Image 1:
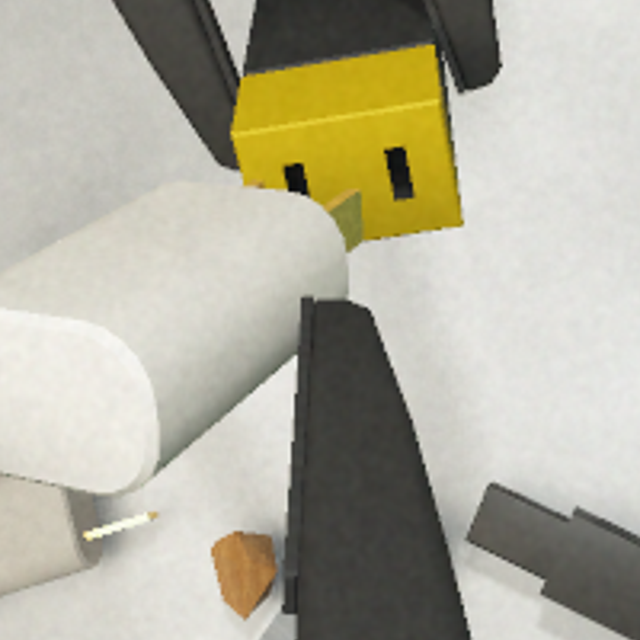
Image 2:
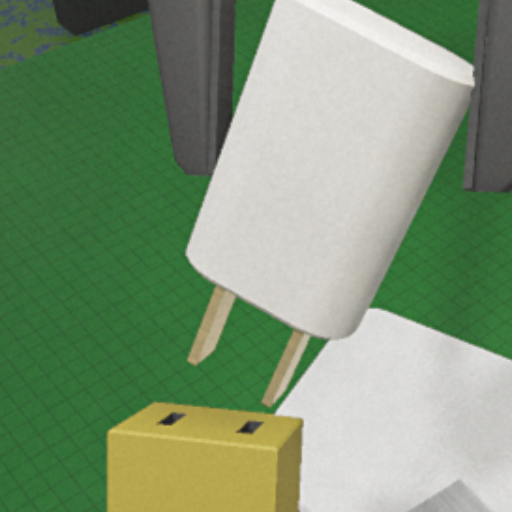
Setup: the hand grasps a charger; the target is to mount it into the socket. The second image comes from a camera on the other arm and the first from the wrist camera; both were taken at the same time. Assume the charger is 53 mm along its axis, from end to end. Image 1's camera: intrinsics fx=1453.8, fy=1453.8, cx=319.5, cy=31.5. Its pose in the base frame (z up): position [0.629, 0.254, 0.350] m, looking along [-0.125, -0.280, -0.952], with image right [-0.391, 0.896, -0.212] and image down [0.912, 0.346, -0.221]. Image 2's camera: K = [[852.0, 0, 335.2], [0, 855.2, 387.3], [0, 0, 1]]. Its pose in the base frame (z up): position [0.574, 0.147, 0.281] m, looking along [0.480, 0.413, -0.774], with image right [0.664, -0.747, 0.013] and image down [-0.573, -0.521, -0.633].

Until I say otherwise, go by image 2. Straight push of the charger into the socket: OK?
No. Swing the charger's back end 18° left and 21° away from the camera, pivoting on its leading end. Turn it 4° counterclockwise, as seen from its back end. Shift the charger 4 mm left and 3 mm away from the camera. Then slide it straight in.
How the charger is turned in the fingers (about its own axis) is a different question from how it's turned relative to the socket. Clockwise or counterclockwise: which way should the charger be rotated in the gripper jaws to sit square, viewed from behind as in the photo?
Clockwise
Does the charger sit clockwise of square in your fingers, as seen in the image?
No
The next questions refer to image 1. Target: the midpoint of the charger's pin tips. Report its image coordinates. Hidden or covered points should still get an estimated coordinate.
(309, 209)
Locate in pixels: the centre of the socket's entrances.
(348, 181)
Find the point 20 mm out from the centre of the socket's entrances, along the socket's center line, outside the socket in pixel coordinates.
(346, 270)
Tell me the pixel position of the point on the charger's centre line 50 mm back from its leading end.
(49, 385)
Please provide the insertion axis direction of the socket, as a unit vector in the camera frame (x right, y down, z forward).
[0.03, -0.40, 0.92]
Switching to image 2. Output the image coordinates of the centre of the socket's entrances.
(210, 423)
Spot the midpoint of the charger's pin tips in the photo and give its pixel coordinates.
(236, 377)
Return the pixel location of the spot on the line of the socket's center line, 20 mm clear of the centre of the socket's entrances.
(214, 294)
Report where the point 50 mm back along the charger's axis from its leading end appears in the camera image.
(373, 55)
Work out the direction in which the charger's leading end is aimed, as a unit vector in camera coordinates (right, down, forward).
[-0.39, 0.78, 0.49]
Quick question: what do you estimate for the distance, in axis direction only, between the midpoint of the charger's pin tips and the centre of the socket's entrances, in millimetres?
8 mm
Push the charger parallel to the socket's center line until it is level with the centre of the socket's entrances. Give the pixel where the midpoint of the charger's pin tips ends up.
(234, 428)
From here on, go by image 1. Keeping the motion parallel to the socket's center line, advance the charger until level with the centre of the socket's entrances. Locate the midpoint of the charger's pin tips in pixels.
(311, 175)
